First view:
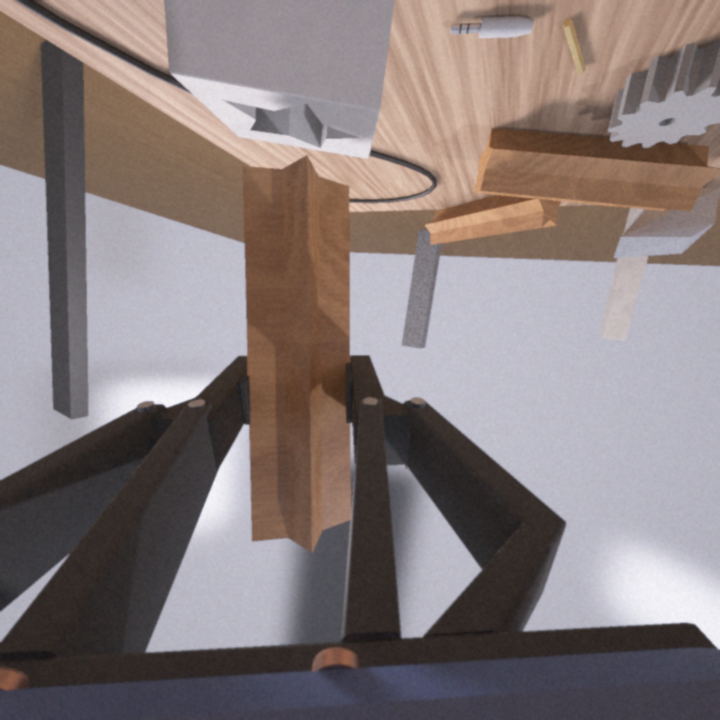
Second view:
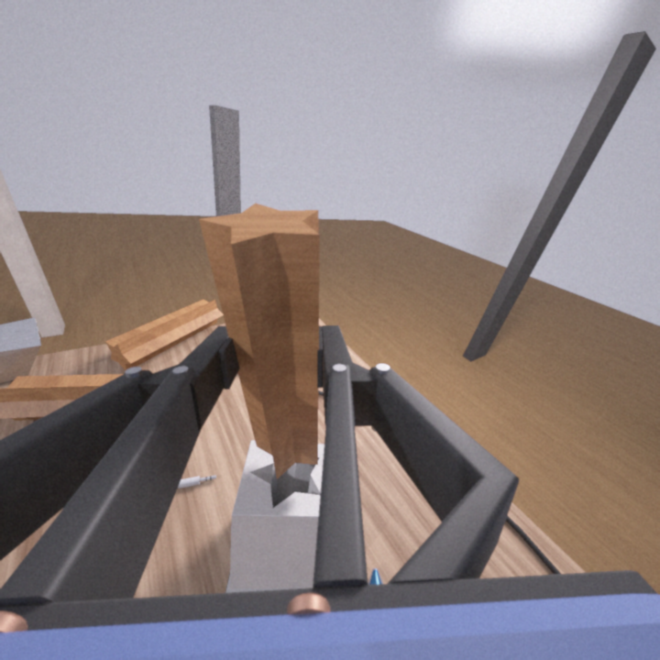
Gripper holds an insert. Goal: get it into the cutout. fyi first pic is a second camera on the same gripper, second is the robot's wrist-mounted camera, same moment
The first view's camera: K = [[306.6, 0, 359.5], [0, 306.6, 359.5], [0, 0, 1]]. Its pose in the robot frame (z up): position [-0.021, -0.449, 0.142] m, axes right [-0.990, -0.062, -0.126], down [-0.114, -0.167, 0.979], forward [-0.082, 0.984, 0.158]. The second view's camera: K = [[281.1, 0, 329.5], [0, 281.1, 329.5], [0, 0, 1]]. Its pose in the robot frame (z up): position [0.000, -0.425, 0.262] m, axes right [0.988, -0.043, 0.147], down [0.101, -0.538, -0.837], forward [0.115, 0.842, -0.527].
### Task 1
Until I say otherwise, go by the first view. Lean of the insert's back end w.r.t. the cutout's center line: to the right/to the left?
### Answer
right
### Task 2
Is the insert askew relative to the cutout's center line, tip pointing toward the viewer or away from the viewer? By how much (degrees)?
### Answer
away, 19°
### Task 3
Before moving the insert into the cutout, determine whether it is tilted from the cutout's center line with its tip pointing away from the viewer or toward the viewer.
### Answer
away
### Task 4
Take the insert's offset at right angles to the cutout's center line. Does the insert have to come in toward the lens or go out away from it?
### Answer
in
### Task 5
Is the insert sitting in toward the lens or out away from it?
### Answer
out
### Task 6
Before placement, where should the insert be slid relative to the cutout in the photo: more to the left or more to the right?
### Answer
It should be slid more to the left.
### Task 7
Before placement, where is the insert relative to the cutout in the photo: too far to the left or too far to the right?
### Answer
It's too far to the right.
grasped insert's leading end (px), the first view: [296, 184]
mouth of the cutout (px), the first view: [294, 126]
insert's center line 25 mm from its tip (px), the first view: [297, 244]
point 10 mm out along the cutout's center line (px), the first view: [292, 156]
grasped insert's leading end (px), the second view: [290, 445]
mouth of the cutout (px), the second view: [289, 473]
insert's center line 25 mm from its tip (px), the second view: [288, 424]
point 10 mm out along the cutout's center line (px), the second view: [290, 462]
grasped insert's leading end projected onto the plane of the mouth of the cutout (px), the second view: [288, 467]
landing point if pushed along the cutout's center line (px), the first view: [299, 131]
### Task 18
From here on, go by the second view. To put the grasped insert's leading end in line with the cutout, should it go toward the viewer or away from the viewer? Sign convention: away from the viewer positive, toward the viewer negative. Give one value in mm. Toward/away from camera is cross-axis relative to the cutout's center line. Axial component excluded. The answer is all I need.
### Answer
-5
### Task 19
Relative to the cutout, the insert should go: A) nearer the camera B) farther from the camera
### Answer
A
